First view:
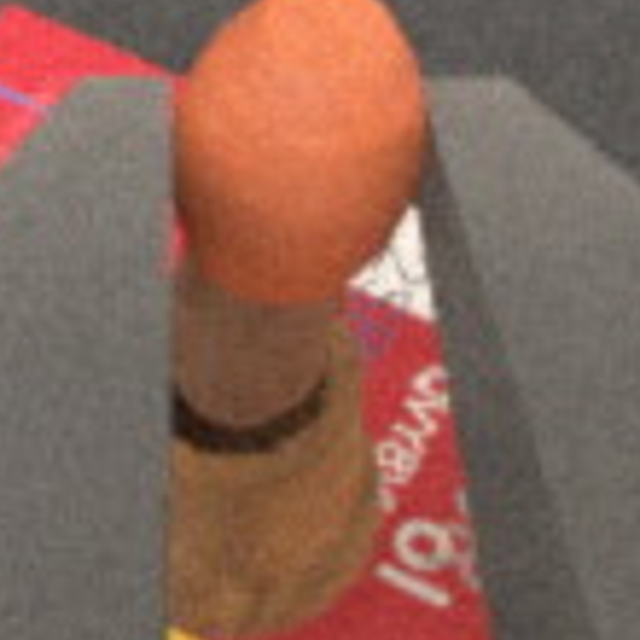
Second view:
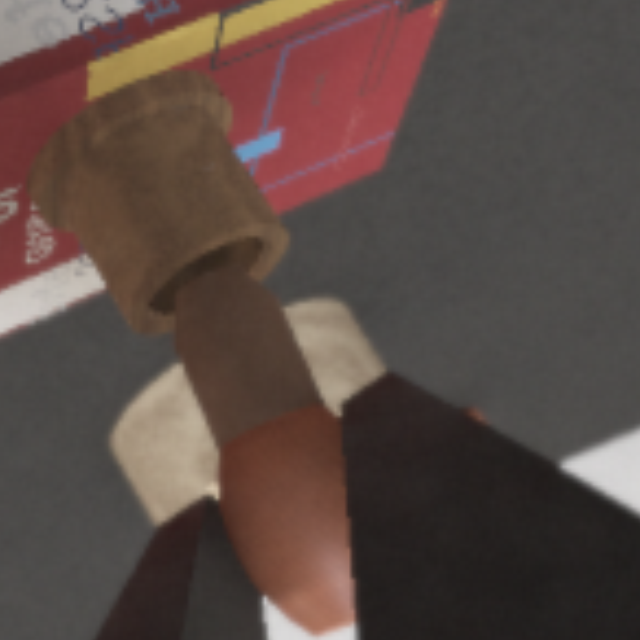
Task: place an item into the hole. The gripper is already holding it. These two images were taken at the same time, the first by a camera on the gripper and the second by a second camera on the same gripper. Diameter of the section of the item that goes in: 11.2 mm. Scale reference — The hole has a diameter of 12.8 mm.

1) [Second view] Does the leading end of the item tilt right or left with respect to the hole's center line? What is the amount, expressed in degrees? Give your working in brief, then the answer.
Leading end at [208, 282]
30 mm back along its center line: [331, 566]
If it were straight, that would be at [369, 541]
The difference has a component of 45.0 px left
At about 10.78 px/mm, that's 45.0 / 10.78 = 4.2 mm
Its tail end leans asin(4.2 / 30) = 8° that way, so its leading end points right
Answer: right, 8°
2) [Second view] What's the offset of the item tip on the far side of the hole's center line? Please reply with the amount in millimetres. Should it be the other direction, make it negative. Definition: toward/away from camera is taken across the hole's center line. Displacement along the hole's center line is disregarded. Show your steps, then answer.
The second view: leading end at [208, 282], hole at [209, 280]
The first view: leading end at [232, 385], hole at [233, 371]
Let g be the gap along the axis, d the offset away from the second view's camera, and s the offset to the right in the second view
s ≈ -0.1 mm
In the second view it looks 0.1 mm out along the axis: 0.94 g + 0.35 d = 0.1
In the first view it looks -0.9 mm out along the axis: 0.54 g + 0.83 d + 0.11 s = -0.9
Solving: g = 0.7 mm, d = -1.5 mm
Answer: -1.5
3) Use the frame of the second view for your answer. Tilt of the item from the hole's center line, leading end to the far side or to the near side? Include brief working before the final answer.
If it were straight, the item would be seen about 69° from end-on
It's seen about 75° from end-on
Its tail end leans 75 - 69 = 6° to the far side, so its leading end points to the near side
Answer: near side
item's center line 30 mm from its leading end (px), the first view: [312, 90]
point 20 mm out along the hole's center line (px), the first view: [237, 197]
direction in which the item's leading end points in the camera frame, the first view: [-0.16, 0.70, 0.69]
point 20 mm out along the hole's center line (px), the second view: [313, 449]
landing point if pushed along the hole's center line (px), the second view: [205, 276]
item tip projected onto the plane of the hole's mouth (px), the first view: [232, 390]
